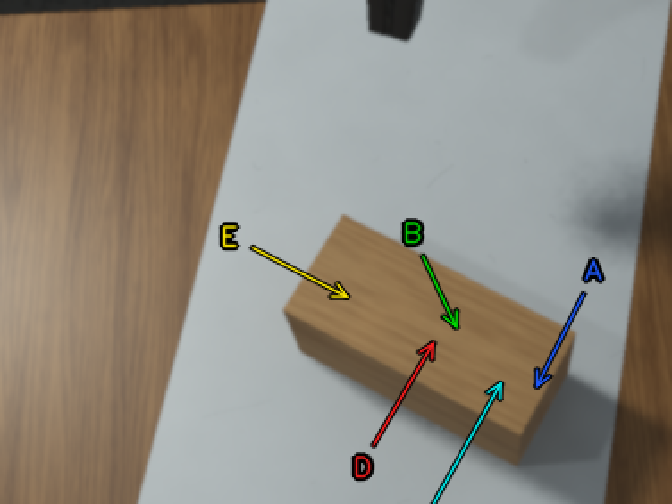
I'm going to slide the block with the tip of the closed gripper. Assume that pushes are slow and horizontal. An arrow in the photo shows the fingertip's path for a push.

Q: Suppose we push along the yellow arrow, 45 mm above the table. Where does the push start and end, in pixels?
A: From (252, 247) to (346, 296)

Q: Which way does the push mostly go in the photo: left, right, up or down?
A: right

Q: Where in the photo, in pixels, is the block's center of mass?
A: (431, 343)

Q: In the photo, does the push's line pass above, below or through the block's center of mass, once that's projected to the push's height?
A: Through it

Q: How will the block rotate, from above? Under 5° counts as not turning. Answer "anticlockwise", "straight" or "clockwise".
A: straight
